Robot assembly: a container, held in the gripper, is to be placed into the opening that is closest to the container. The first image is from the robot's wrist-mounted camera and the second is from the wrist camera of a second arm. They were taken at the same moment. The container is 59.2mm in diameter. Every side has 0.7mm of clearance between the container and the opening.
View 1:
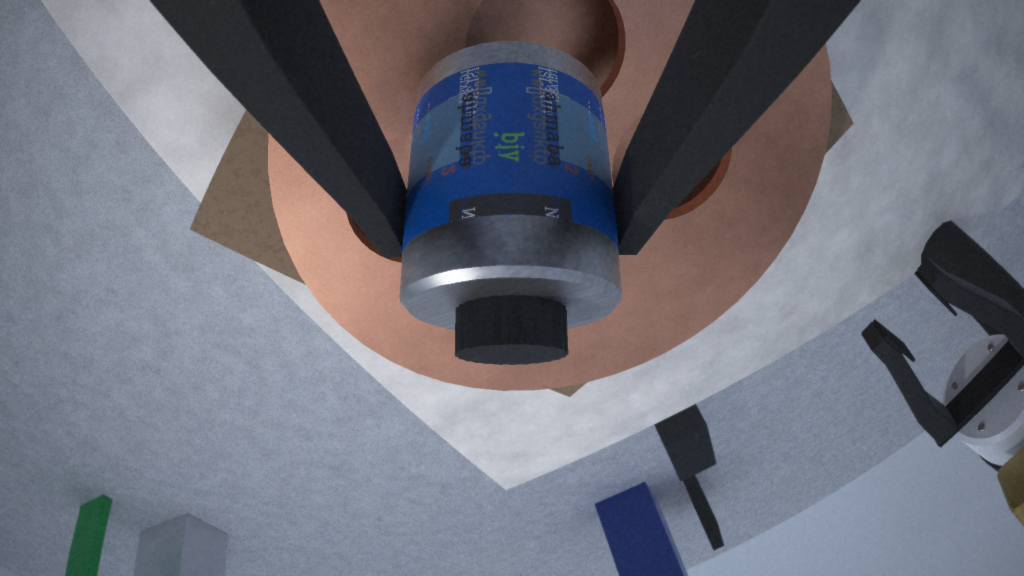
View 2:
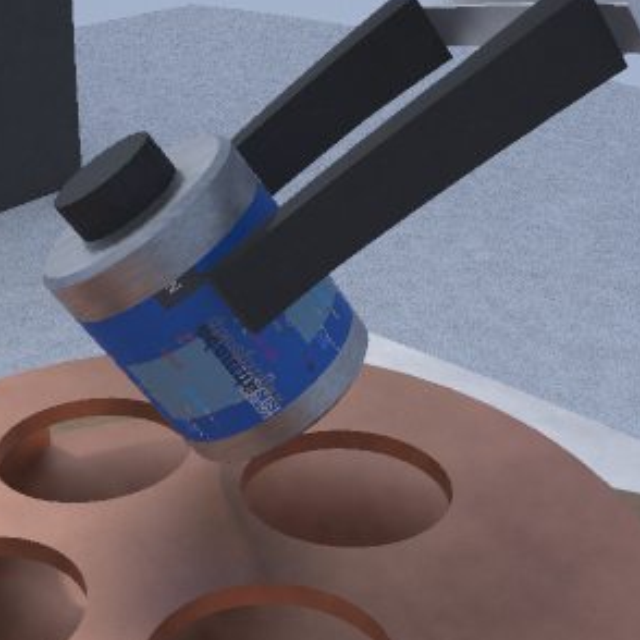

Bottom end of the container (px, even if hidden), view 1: [508, 100]
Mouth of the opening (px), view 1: [548, 47]
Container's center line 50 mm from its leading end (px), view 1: [510, 242]
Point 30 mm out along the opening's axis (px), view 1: [574, 68]
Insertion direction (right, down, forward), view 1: [-0.21, -0.62, 0.75]
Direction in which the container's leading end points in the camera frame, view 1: [-0.01, -0.95, 0.31]
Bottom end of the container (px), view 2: [280, 388]
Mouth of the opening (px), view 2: [346, 484]
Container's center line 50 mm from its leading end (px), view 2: [175, 258]
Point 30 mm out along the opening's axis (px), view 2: [351, 392]
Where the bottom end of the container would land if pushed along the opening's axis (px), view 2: [280, 459]
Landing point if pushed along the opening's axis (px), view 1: [495, 80]
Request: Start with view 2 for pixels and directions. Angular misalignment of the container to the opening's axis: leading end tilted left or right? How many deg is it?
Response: Right, 34°
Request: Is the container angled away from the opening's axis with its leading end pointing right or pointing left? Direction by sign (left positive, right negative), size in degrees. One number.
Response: -34
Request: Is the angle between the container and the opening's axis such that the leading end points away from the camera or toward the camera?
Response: Away
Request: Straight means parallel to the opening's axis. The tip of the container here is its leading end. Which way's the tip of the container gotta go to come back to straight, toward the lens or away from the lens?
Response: Toward
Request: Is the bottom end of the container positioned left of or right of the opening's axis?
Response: Left
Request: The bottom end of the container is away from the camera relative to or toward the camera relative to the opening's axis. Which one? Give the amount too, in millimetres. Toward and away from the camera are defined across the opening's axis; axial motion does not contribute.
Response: Away, 12 mm
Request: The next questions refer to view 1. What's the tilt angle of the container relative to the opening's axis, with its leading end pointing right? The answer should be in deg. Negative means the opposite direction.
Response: 10
